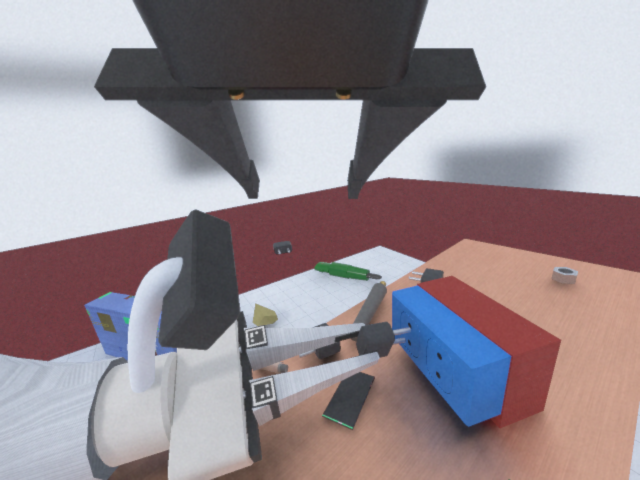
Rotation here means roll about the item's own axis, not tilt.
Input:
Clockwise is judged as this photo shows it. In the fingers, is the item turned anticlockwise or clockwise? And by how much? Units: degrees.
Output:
0°
